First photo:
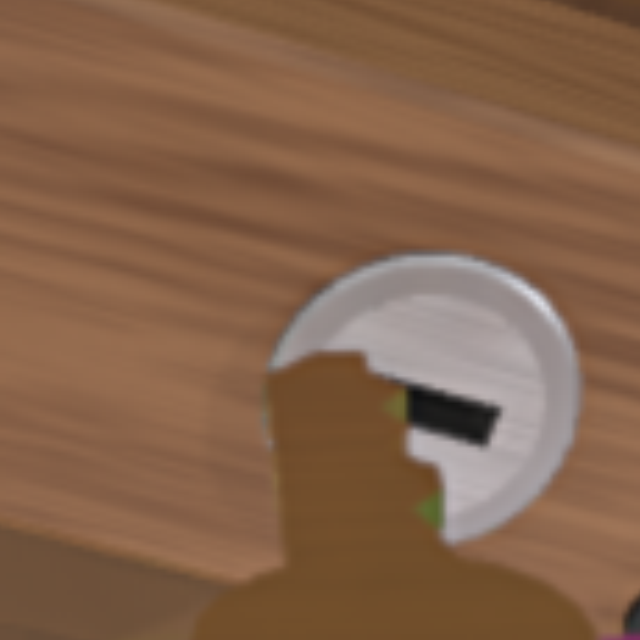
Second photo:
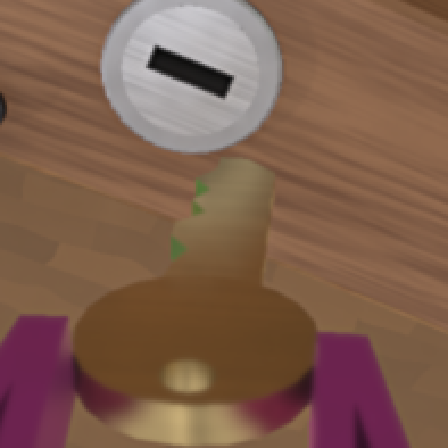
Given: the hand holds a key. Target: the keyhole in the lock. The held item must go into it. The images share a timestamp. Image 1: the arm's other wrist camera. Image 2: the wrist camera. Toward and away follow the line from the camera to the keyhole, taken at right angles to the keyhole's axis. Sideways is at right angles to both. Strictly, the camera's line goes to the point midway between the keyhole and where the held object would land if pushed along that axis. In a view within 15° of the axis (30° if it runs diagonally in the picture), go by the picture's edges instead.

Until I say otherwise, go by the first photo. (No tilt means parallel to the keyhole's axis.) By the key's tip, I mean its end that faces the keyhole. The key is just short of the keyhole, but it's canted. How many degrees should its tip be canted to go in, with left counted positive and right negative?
+2.0°
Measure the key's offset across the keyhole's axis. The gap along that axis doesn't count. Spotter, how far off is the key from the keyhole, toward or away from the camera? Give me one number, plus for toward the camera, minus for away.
+8 mm
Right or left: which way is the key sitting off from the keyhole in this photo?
left
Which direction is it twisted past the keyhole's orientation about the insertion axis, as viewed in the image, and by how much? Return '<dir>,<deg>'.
counterclockwise,19.3
